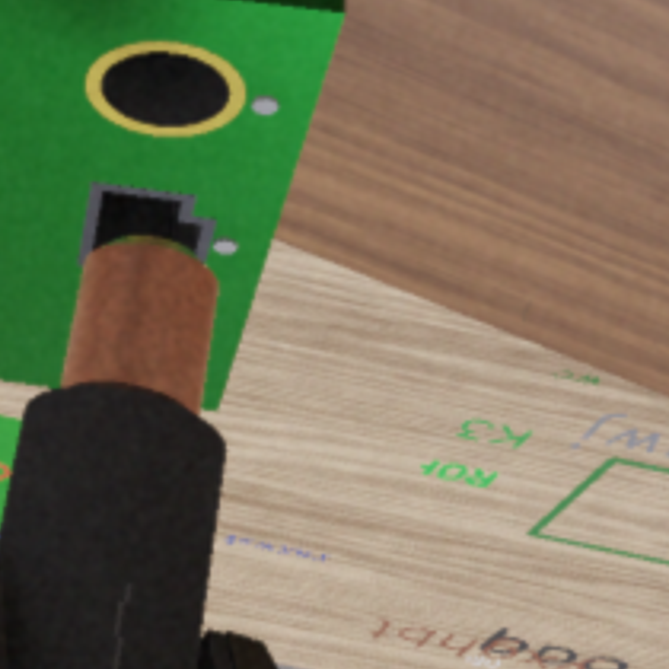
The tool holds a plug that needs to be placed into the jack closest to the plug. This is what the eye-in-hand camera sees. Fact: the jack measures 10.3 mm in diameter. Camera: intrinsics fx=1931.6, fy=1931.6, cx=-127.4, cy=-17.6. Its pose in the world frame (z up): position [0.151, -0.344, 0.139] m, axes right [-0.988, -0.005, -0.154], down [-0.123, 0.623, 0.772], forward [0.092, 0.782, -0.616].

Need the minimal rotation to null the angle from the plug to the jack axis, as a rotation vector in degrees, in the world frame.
[3, -5, 0]
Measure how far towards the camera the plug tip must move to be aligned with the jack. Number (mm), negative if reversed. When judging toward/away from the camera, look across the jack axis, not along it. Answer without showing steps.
0.0
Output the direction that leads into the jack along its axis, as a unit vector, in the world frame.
[0.00, 0.00, -1.00]
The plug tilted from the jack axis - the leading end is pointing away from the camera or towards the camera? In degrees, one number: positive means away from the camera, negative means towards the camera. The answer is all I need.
-3
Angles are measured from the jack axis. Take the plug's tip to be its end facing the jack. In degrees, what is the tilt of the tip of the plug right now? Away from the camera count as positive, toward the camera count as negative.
-3°
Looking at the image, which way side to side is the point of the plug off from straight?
Right
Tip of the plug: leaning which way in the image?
Right
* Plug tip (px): (153, 259)
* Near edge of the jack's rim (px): (167, 51)
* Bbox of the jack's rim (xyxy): [100, 50, 230, 127]
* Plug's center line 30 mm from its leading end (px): (85, 656)
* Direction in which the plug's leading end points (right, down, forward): [0.23, -0.80, 0.56]
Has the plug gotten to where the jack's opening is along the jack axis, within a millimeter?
No
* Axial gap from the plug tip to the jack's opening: 15.7 mm
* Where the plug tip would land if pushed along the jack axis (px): (166, 90)
